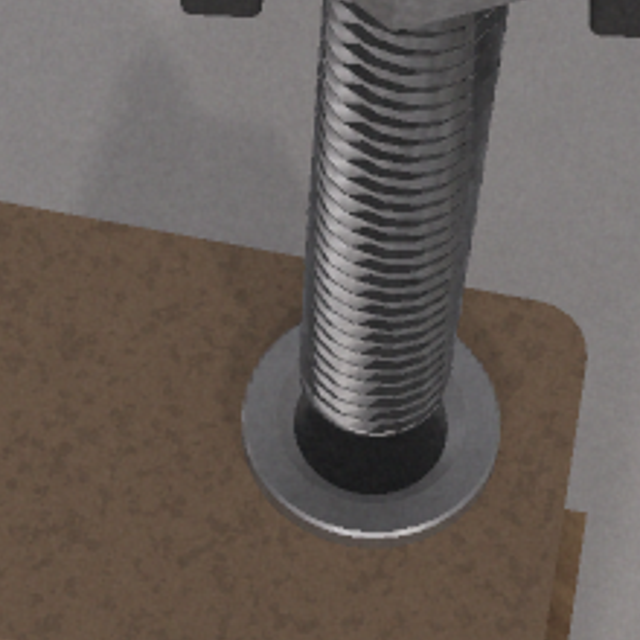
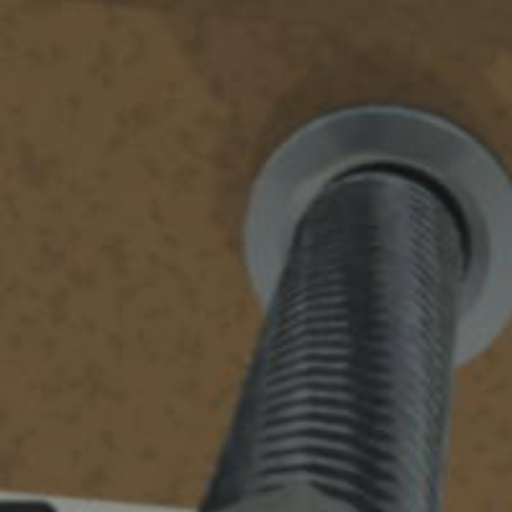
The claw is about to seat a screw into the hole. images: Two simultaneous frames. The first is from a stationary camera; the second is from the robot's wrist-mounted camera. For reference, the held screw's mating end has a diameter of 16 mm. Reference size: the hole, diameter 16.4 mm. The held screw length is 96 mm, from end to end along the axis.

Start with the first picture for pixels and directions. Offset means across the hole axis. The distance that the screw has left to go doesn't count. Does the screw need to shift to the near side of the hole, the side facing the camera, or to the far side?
near

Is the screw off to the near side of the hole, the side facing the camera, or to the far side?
far

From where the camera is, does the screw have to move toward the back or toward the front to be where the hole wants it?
front
